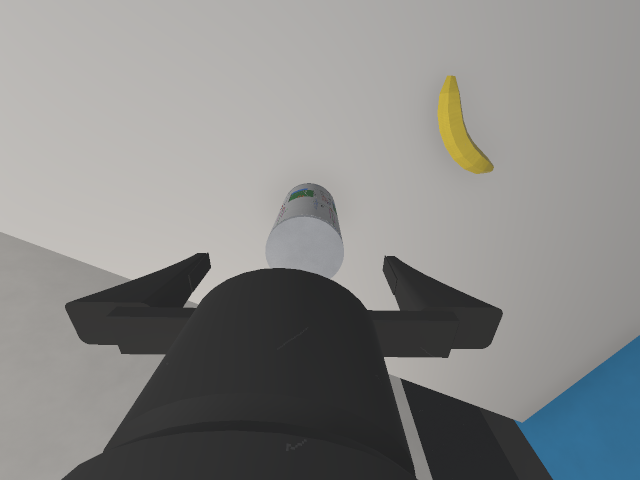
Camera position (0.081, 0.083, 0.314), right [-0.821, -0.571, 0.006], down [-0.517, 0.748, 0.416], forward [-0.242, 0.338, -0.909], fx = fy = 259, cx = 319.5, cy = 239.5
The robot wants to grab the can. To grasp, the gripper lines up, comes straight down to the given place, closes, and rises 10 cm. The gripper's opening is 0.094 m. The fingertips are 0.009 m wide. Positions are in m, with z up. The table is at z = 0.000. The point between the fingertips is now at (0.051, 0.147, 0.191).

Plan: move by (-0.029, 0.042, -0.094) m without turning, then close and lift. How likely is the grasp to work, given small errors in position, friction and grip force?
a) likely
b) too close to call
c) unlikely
b
